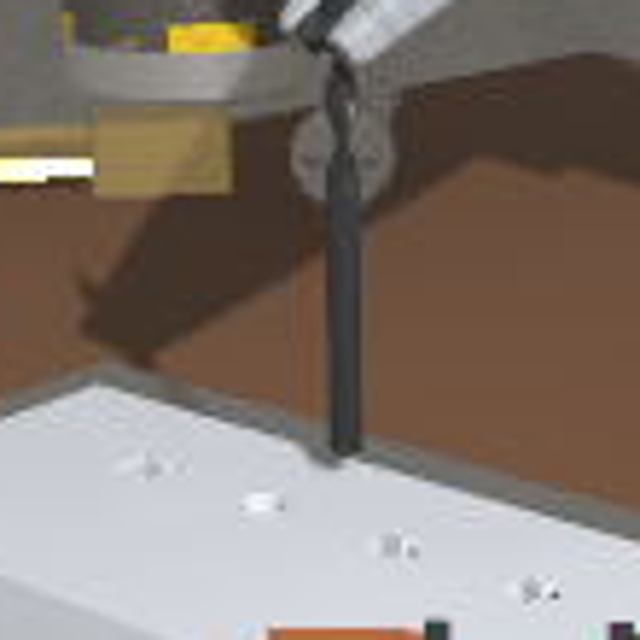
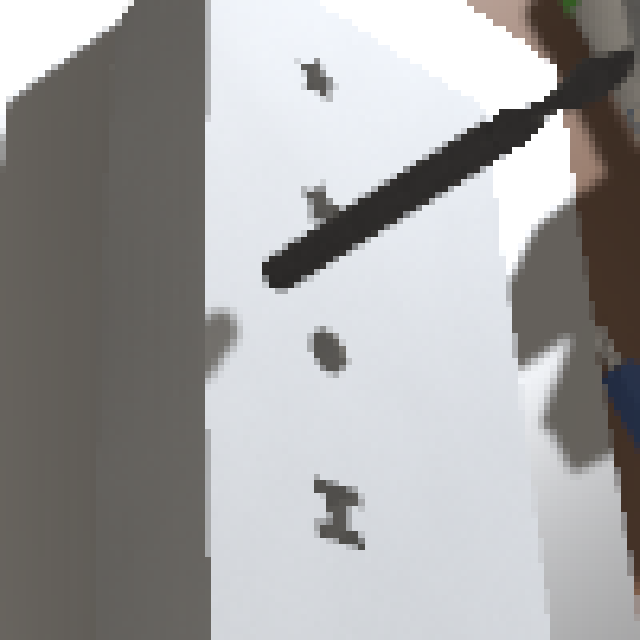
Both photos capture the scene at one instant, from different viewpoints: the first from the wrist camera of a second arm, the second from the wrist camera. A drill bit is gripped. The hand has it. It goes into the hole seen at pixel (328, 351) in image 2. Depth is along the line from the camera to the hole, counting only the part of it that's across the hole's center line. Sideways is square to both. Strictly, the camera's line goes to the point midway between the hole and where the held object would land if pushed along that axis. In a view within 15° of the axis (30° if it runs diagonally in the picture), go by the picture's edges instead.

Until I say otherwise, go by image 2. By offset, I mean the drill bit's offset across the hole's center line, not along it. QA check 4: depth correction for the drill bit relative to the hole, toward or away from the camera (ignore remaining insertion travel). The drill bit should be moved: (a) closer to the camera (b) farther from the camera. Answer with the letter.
b
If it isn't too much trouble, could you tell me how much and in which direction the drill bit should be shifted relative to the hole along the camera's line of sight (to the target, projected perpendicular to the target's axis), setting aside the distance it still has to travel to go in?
5.9 mm away from the camera
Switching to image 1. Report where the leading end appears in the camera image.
(346,451)
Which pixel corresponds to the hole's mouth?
(264,504)
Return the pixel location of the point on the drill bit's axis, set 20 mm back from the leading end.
(343,270)
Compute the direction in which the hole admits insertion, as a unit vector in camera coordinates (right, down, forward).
[-0.01, 0.94, 0.33]
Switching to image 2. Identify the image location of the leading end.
(273,276)
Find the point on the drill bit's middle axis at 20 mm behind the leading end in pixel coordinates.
(426,180)
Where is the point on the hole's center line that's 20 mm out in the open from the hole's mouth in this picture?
(477,264)
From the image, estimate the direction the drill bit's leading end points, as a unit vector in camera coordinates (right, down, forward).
[-0.79, 0.36, 0.49]
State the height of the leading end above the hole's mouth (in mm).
3.6
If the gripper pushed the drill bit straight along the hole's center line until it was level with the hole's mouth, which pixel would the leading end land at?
(249,292)
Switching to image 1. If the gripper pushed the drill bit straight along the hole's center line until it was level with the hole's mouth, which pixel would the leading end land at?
(346,482)
